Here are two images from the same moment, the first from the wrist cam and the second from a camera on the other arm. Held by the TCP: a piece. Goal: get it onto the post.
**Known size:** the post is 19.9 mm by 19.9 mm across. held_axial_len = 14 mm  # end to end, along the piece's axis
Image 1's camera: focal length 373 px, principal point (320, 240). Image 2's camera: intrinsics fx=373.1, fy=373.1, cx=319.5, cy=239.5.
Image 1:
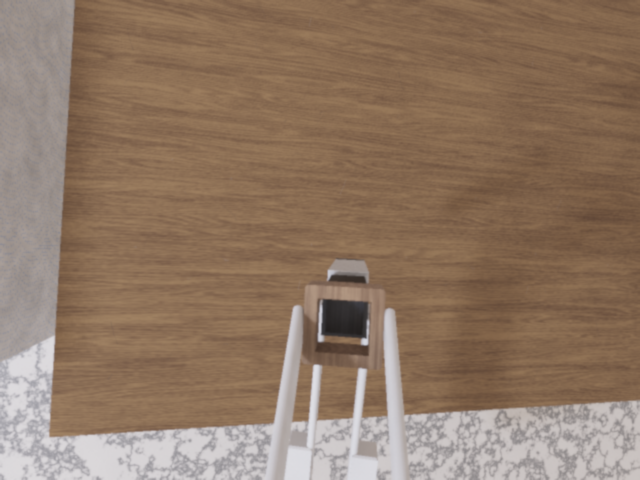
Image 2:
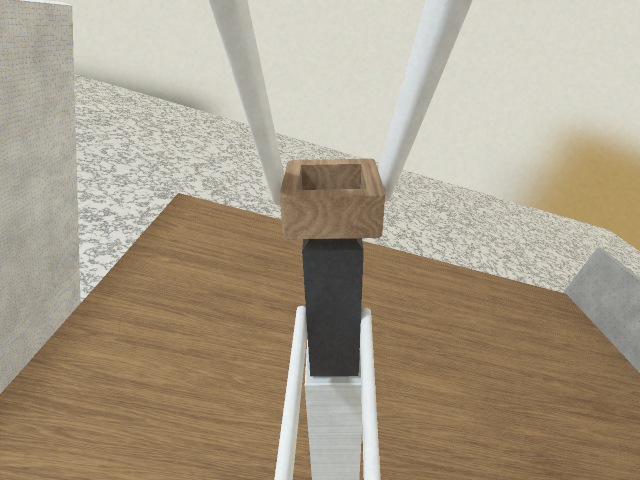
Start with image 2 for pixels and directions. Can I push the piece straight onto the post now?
Yes. It's lined up and straight, so guide it straight on.
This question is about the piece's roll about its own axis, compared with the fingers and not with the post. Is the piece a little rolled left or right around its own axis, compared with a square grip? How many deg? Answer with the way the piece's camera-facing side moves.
left, 2 deg
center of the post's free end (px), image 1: (344, 315)
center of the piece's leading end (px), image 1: (344, 318)
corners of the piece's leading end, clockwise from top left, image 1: (309, 279), (382, 284), (379, 357), (306, 352)
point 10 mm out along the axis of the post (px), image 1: (343, 320)
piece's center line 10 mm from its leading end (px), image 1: (343, 324)
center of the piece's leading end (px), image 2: (332, 215)
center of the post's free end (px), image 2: (332, 229)
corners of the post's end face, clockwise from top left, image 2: (310, 218), (354, 217), (357, 241), (308, 242)
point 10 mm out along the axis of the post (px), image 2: (332, 203)
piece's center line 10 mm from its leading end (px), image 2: (331, 187)
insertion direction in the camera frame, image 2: [0.03, 0.85, 0.53]
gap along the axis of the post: 5.5 mm
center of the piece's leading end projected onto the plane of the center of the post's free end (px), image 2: (332, 229)
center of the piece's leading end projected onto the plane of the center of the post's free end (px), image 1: (344, 315)
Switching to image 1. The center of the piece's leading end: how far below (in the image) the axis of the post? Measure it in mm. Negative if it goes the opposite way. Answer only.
0.2
